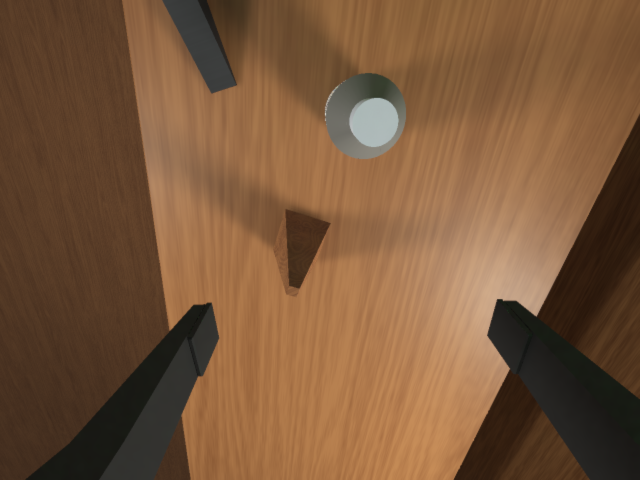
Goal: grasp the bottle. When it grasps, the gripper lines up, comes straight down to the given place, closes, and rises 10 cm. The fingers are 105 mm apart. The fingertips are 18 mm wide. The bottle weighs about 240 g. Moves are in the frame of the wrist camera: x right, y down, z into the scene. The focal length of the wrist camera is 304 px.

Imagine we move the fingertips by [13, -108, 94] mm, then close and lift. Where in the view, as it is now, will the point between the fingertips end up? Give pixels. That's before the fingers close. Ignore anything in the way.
[357, 126]

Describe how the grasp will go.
It's held firmly, and lifts cleanly.
